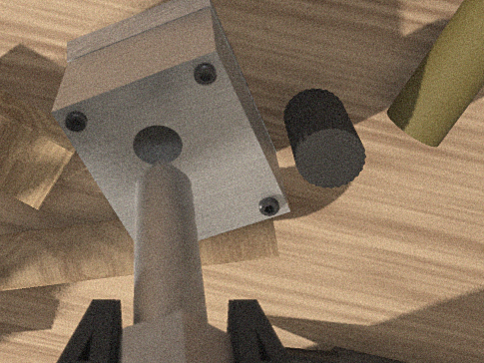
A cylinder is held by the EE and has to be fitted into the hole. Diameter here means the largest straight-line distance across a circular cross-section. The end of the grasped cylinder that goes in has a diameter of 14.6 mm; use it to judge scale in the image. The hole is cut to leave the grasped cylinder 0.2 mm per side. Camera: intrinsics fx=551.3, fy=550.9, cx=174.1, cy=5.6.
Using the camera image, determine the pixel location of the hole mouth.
(157, 145)

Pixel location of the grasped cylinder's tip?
(162, 166)

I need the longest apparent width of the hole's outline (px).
50 px

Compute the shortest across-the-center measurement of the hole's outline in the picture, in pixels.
40 px

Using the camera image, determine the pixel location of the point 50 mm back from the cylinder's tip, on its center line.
(171, 345)

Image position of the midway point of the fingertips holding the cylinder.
(174, 316)

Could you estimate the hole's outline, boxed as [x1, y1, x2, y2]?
[132, 125, 182, 164]

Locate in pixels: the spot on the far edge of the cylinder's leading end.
(162, 173)

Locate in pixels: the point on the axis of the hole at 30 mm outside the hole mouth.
(154, 222)

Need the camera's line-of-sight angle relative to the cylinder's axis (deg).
40°

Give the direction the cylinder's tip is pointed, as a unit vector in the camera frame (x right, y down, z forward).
[-0.06, -0.41, 0.91]

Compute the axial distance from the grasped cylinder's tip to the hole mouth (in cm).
1.63 cm

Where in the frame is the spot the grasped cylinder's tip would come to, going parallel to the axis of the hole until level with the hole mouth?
(163, 128)

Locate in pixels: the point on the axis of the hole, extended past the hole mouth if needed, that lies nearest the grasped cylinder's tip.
(155, 184)

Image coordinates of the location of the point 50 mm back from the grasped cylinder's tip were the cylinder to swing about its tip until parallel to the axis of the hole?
(156, 348)

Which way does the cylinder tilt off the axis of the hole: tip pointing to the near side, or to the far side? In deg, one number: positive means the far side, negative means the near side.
+1

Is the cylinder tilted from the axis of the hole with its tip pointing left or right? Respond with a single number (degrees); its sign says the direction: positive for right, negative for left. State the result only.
-3

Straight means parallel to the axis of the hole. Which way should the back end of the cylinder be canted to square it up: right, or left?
It should be canted left.

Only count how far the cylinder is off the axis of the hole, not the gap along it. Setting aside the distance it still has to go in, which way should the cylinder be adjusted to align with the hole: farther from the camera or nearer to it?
Farther

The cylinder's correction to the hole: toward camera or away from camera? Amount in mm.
Away from camera, 6.2 mm.

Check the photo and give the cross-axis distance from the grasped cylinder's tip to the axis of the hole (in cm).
0.64 cm

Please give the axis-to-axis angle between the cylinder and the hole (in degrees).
3°
